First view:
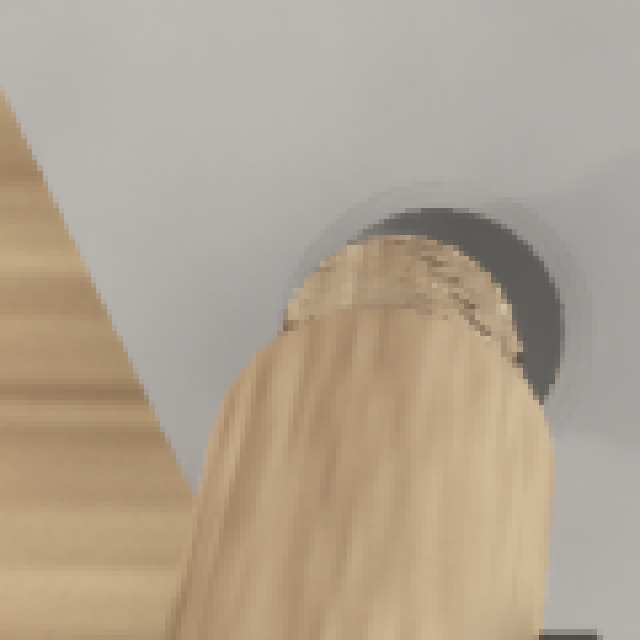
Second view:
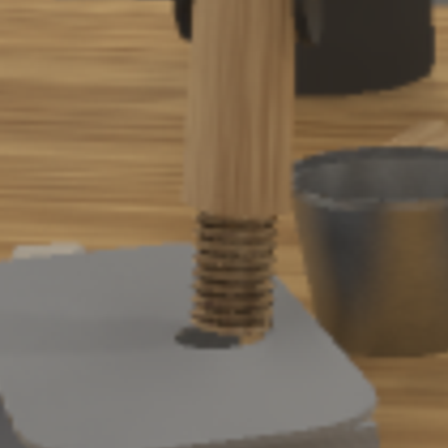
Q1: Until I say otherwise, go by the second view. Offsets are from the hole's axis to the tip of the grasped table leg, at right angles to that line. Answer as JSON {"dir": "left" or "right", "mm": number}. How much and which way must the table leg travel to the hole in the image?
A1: {"dir": "left", "mm": 2.4}

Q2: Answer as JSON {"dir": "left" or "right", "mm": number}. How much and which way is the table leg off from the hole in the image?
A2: {"dir": "right", "mm": 2.4}

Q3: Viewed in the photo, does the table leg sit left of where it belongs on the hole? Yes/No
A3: No

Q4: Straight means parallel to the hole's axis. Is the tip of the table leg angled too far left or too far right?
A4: Too far left

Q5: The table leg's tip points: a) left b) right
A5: a

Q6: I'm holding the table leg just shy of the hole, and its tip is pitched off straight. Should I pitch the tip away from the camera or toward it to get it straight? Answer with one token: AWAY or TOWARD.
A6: AWAY

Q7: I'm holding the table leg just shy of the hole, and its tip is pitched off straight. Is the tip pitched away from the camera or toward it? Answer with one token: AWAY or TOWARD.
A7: TOWARD
